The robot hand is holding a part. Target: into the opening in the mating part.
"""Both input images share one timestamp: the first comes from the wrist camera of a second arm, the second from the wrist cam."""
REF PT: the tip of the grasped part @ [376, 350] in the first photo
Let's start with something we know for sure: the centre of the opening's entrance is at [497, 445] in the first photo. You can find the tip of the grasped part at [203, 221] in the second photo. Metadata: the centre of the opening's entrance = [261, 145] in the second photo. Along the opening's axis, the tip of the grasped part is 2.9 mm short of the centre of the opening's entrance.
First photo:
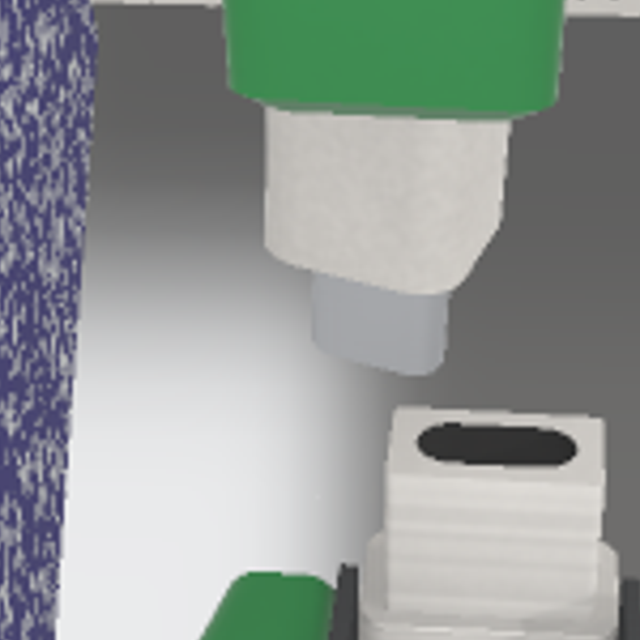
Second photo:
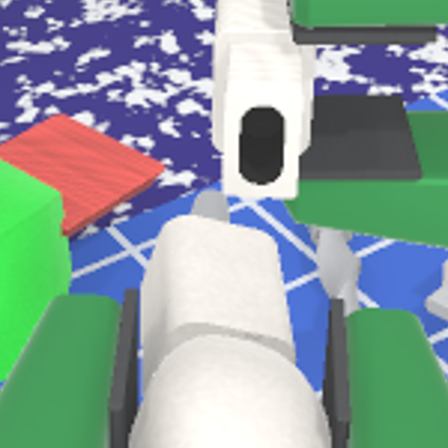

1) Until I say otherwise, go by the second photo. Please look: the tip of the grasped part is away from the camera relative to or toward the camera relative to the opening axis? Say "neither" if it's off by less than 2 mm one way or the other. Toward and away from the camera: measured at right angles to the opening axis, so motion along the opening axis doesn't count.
Away

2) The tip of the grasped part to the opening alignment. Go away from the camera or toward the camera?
Toward

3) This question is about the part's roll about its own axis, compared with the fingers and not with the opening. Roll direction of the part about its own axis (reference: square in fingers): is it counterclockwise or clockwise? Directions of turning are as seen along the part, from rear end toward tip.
Clockwise

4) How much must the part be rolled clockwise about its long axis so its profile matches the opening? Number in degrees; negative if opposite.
-16

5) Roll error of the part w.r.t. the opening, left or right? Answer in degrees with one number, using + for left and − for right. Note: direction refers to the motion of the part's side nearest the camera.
-16

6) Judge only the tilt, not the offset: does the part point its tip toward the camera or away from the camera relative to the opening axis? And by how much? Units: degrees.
Away, 3°

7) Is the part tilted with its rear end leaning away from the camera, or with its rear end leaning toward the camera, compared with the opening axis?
Toward
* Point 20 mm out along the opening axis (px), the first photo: [512, 134]
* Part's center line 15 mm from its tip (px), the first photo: [389, 135]
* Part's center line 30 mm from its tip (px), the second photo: [222, 422]
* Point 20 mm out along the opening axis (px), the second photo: [259, 270]
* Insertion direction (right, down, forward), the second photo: [0.06, -0.54, 0.84]
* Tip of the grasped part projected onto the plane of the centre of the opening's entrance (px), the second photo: [204, 205]
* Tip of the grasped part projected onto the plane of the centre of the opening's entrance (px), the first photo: [376, 391]
